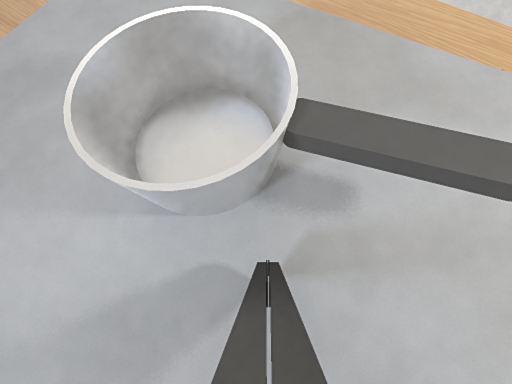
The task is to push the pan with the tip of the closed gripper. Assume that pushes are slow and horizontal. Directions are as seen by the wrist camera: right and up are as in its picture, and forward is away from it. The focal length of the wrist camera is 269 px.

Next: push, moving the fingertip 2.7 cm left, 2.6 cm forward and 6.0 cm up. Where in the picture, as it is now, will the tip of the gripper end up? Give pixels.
(224, 169)

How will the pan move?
It slides along with almost no turn.
